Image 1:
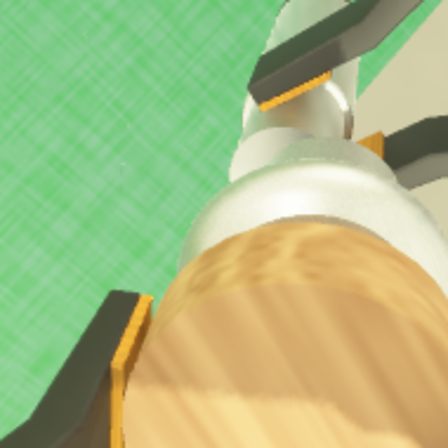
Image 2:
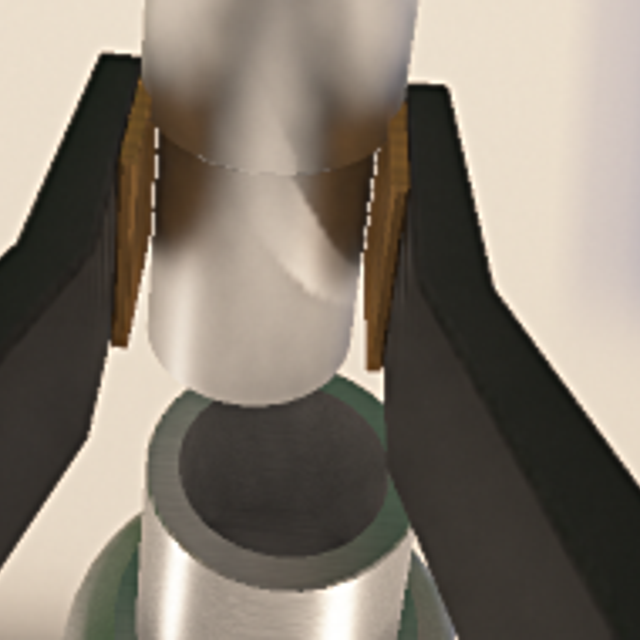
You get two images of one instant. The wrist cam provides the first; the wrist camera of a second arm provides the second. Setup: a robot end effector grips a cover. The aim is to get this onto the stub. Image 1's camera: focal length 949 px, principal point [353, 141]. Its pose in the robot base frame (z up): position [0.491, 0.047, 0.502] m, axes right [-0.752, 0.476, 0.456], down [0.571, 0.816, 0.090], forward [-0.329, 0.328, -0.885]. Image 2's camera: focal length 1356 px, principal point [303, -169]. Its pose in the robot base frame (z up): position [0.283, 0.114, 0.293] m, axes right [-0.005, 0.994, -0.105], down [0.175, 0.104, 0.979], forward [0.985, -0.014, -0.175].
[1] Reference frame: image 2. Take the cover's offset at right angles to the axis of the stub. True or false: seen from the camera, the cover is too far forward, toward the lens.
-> True
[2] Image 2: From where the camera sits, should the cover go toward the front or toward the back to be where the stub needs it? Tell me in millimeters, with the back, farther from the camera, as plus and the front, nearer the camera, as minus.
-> +7.9 mm
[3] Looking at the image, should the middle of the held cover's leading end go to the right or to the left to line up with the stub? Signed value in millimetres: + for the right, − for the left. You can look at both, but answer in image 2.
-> -5.4
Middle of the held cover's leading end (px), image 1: [326, 206]
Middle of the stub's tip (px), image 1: [284, 177]
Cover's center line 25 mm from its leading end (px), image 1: [318, 272]
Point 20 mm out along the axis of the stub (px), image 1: [273, 222]
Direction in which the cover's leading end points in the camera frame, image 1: [0.03, -0.39, 0.92]
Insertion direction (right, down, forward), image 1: [0.03, -0.39, 0.92]
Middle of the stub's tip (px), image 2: [249, 325]
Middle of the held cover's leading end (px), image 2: [284, 464]
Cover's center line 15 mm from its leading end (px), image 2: [273, 560]
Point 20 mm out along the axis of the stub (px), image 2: [236, 456]
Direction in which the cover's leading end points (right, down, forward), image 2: [0.09, -0.91, -0.39]
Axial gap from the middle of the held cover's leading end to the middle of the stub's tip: 11.4 mm
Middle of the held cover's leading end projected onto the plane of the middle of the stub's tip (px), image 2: [293, 385]
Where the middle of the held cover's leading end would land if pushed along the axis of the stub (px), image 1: [330, 182]
